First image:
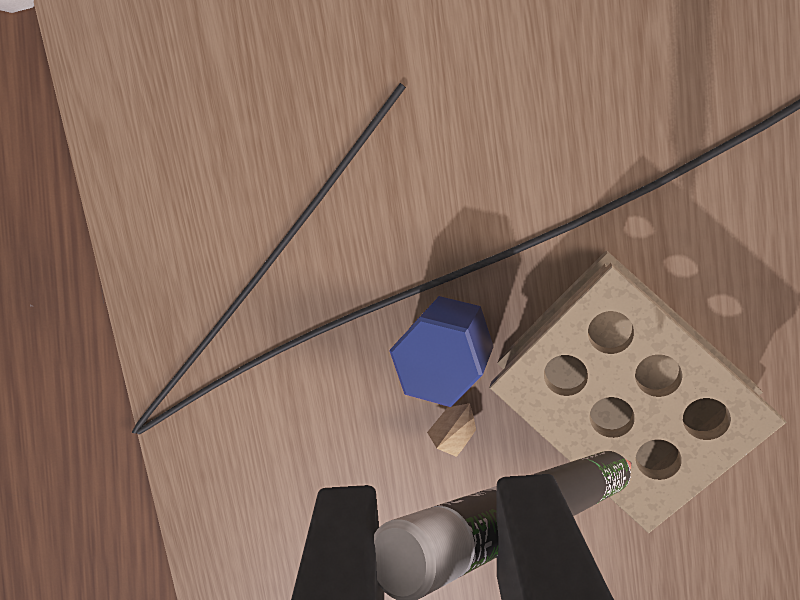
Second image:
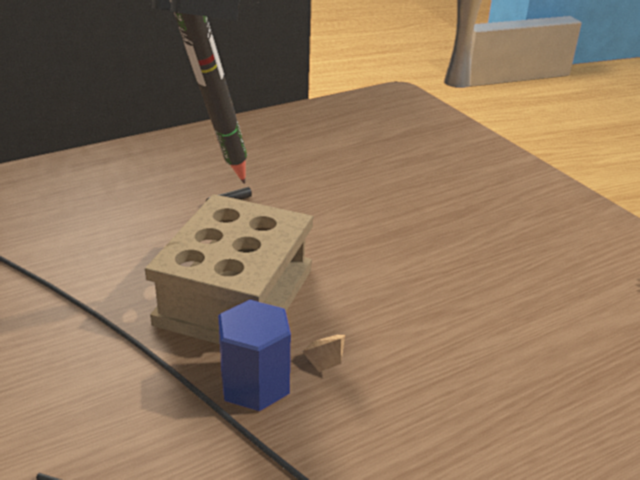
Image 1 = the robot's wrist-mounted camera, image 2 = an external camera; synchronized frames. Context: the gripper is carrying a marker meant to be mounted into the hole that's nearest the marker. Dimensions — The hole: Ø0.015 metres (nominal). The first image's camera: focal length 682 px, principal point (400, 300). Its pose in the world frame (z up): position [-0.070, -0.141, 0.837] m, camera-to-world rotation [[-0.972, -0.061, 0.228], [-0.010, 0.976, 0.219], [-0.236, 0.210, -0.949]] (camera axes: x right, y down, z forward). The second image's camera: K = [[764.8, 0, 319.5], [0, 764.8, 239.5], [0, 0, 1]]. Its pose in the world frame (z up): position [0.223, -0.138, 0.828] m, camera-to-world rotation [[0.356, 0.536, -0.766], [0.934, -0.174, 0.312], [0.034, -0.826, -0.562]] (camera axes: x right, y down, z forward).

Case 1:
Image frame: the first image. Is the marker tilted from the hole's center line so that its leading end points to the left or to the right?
Right

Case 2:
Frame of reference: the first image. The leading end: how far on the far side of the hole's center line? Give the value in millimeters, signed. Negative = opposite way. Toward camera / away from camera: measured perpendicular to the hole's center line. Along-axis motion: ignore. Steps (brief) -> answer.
The first image: leading end at (629, 463), hole at (611, 417)
The second image: leading end at (244, 183), hole at (246, 244)
Let g be the gap along the axis, d the offset away from the first image's camera, and s the offset to the right in the first image
s ≈ 3.0 mm
In the first image it looks 13.7 mm out along the axis: 0.37 g + 0.93 d - 0.02 s = 13.7
In the second image it looks 30.2 mm out along the axis: 0.82 g + 0.27 d + 0.5 s = 30.2
Solving: g = 34.7 mm, d = 1.0 mm
Answer: +1.0

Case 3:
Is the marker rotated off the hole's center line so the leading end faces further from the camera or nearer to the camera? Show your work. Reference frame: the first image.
Leading end at (629, 463)
50 mm back along its center line: (576, 485)
If it were straight, that would be at (648, 559)
The difference has a component of 68.0 px nearer to the camera
At about 4.0 px/mm, that's 68.0 / 4.0 = 17.0 mm
Its tail end leans asin(17.0 / 50) = 20° that way, so its leading end points further from the camera
Answer: Further
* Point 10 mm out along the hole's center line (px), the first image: (613, 428)
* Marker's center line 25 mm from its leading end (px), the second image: (234, 151)
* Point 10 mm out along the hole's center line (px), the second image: (246, 228)
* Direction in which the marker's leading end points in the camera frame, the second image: [0.10, 0.52, 0.85]
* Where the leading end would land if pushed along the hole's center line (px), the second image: (245, 241)
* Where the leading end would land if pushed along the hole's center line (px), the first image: (621, 419)

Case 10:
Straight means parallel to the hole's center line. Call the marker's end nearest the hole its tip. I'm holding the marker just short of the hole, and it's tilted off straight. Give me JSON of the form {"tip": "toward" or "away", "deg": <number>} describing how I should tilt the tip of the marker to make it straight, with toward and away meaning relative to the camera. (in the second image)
{"tip": "toward", "deg": 24}

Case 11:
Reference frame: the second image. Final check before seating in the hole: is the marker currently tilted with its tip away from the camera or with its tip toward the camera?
It is tilted with its tip 24° away from the camera.
